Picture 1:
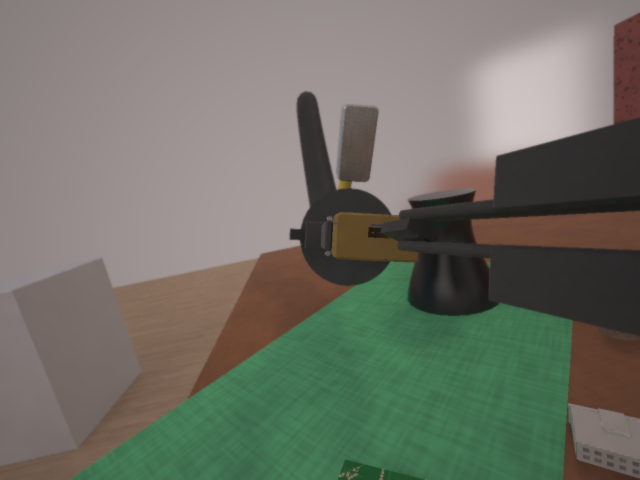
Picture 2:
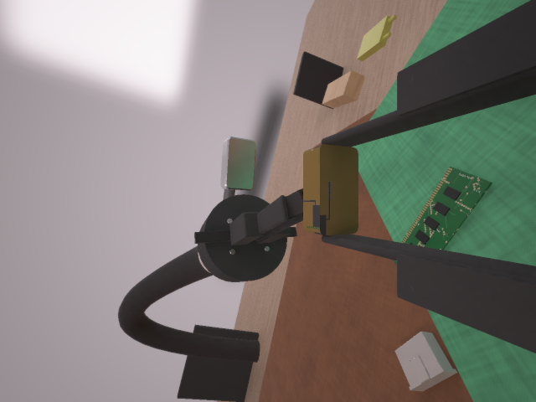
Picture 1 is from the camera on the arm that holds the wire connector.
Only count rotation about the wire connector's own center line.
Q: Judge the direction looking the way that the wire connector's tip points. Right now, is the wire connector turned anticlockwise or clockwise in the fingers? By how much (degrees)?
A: clockwise, 19.8°
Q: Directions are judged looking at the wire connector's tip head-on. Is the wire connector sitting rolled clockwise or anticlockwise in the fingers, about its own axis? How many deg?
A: anticlockwise, 19.8°
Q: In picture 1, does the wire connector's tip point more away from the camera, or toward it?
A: away
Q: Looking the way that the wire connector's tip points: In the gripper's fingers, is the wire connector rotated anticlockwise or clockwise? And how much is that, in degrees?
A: clockwise, 19.8°
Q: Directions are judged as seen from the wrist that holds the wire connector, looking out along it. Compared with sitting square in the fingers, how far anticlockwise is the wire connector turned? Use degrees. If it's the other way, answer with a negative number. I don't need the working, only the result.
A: -19.8
